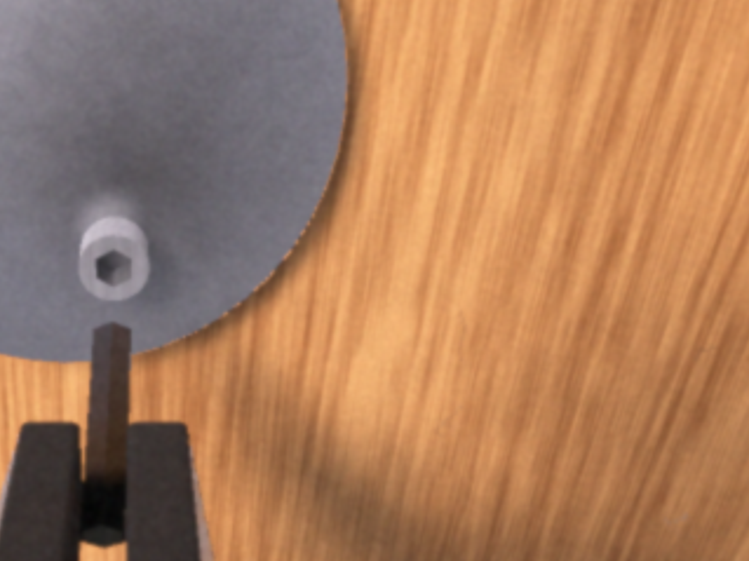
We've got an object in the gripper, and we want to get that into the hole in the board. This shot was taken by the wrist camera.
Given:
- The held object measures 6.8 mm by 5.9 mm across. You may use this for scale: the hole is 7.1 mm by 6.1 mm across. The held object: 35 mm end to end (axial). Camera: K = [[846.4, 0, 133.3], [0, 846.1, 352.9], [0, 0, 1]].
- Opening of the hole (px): (113, 268)
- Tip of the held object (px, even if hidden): (112, 334)
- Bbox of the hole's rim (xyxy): [95, 250, 131, 286]
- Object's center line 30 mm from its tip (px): (104, 502)
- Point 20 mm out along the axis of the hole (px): (110, 319)
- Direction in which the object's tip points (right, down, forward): [0.02, -0.75, 0.66]
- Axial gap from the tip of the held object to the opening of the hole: 16.7 mm
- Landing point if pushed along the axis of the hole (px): (114, 290)
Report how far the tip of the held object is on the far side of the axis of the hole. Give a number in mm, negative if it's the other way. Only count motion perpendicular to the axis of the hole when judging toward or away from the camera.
4.1
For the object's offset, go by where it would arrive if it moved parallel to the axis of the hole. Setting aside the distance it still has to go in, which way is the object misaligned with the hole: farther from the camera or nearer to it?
Farther
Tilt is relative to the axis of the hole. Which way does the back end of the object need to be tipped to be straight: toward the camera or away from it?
The back end needs to be tipped toward the camera.
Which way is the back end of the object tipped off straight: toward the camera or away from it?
The back end is tipped away from the camera.
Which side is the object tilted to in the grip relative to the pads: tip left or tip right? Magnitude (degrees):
Right, 1°
